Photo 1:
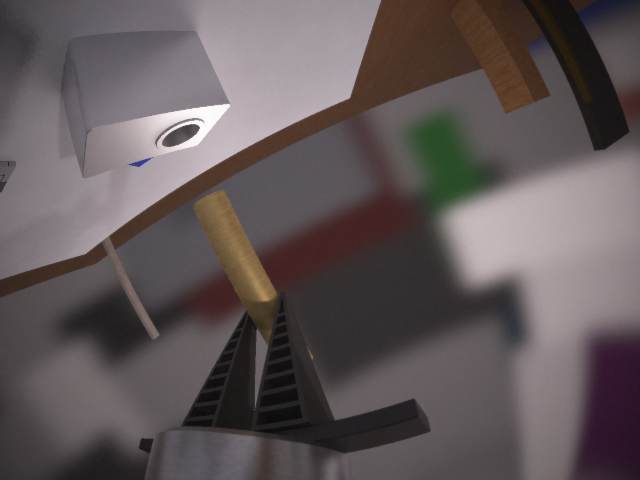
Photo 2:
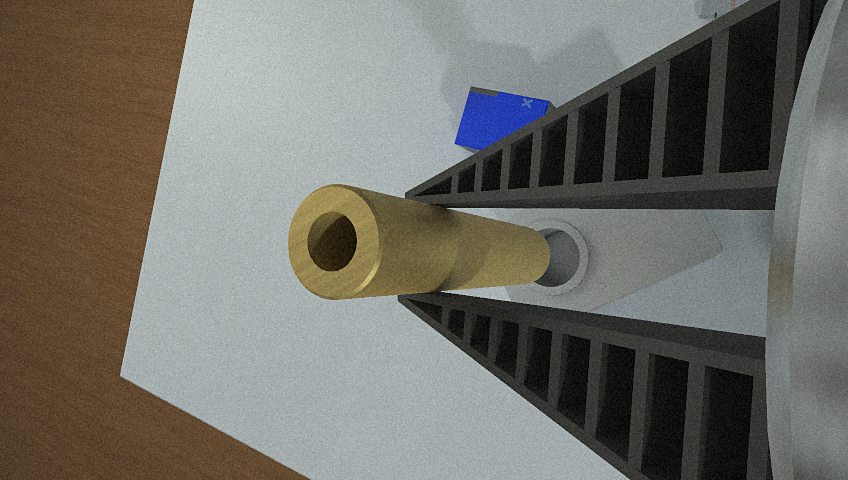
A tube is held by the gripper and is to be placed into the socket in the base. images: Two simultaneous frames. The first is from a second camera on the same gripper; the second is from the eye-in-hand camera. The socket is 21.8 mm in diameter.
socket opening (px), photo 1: [181, 135]
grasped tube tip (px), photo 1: [208, 198]
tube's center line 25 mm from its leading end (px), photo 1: [230, 243]
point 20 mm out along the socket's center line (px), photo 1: [195, 168]
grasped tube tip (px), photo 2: [521, 255]
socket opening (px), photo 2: [550, 257]
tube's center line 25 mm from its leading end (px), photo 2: [494, 253]
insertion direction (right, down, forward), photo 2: [0.45, 0.04, 0.89]
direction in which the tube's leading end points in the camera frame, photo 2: [0.45, 0.04, 0.89]
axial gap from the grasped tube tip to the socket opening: 0.0372 m
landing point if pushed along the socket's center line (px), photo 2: [551, 257]
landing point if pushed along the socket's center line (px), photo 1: [180, 135]
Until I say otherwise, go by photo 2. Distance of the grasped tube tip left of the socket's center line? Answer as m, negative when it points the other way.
-0.0004
